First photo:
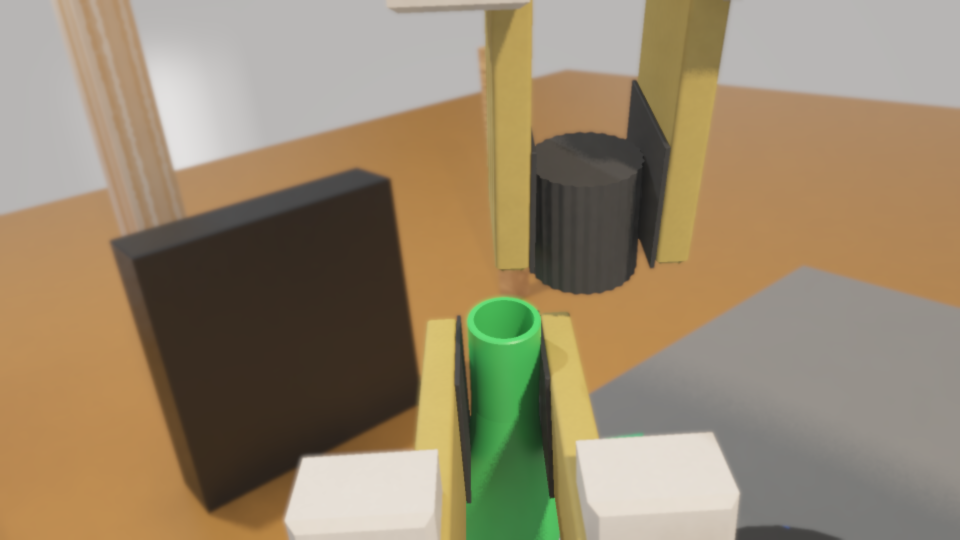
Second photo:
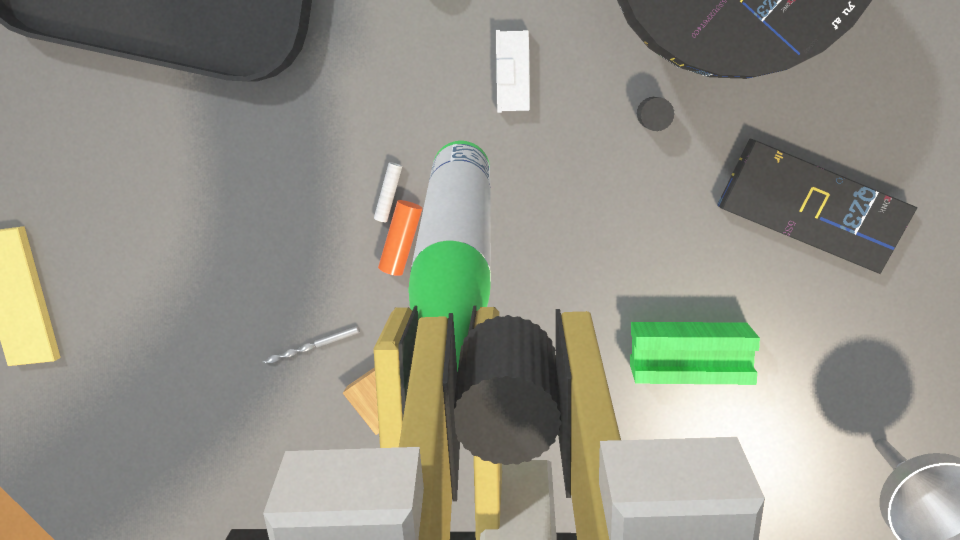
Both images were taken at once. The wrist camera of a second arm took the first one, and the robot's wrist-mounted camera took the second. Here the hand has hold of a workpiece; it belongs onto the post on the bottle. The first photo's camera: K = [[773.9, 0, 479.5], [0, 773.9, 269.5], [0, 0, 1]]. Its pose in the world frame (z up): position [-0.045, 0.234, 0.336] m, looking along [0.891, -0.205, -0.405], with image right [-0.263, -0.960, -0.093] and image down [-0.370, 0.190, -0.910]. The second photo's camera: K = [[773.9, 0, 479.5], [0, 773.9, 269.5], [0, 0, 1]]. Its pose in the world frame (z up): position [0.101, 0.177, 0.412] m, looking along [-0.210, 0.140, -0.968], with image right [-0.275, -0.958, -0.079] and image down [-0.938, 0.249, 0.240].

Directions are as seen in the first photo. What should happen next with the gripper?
Move the workpiece 11.4 mm to the left and 12.3 mm toward the viewer. Then push it straight on.
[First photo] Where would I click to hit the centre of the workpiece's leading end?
x=582, y=262
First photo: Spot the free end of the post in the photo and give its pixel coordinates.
x=504, y=318
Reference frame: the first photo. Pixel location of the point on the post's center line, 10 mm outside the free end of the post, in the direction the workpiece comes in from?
x=503, y=262
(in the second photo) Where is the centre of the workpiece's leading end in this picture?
x=507, y=357
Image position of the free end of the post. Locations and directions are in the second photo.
x=438, y=405
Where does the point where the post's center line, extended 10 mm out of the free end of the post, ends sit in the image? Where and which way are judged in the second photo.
x=434, y=441
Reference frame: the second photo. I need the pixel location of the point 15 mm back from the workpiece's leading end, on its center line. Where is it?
x=506, y=409
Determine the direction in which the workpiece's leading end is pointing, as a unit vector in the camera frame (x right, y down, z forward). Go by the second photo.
[0.04, -0.44, 0.90]
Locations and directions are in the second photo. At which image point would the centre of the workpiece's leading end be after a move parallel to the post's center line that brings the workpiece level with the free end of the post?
x=507, y=352
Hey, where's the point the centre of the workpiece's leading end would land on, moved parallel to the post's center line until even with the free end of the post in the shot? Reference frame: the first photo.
x=581, y=271
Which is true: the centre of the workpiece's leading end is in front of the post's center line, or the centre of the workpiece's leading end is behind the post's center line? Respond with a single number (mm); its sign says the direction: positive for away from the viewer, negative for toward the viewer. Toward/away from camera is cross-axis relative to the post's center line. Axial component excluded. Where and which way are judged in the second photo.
-11.7
